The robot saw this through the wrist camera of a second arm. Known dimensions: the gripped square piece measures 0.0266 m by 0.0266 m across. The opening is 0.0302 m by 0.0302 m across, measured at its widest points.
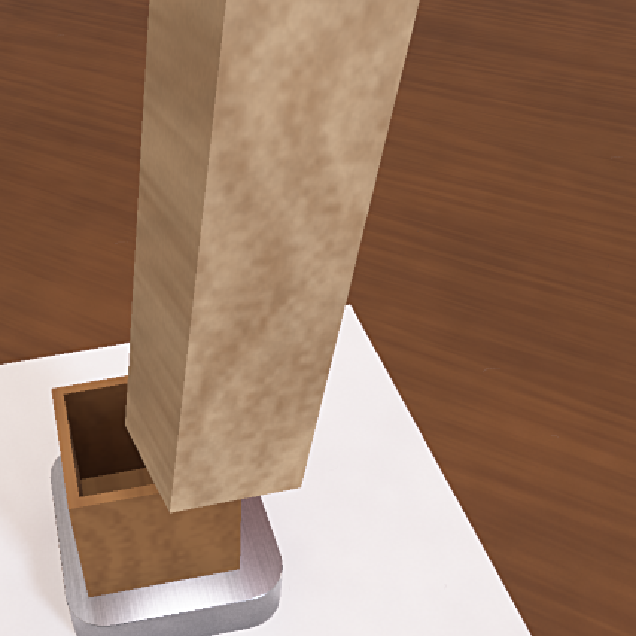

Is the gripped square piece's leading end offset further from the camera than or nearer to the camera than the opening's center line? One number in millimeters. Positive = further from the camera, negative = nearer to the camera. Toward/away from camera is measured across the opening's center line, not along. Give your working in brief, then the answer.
Leading end at (209, 455), opening at (140, 430)
Gap along the axis ≈ 5.7 mm
Pushed straight in, it lands at (210, 473)
Its miss has a component of 47.8 px nearer to the camera
Scale that way ≈ 3.61 px/mm
Offset = 47.8 / 3.61 = 13.2 mm
Answer: -13.2
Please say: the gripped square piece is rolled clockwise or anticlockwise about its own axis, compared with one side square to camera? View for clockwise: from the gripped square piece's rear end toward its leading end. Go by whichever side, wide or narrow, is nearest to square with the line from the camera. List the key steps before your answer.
Across its leading end, its midline runs from (146, 466) to (271, 444)
Square to the camera, that would run from (143, 445) to (277, 464)
So it's rolled about 27° anticlockwise
Answer: anticlockwise
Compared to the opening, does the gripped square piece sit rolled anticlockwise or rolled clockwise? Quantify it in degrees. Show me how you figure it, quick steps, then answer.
Across its leading end, its midline runs from (146, 466) to (271, 444)
Matched to the opening, that would run from (143, 459) to (274, 450)
So it's rolled about 9° anticlockwise
Answer: anticlockwise, 9°
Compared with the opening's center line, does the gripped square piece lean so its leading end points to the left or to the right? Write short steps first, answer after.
Leading end at (209, 455)
50 mm back along its center line: (244, 215)
If it were straight, that would be at (205, 240)
The difference has a component of 43.7 px to the right
At about 6.45 px/mm, that's 43.7 / 6.45 = 6.8 mm
Its rear end leans asin(6.8 / 50) = 8° that way, so its leading end points to the left
Answer: left
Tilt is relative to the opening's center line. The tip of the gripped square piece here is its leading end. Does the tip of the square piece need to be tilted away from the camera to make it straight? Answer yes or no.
yes
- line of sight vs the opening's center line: 43°
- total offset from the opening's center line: 19.1 mm
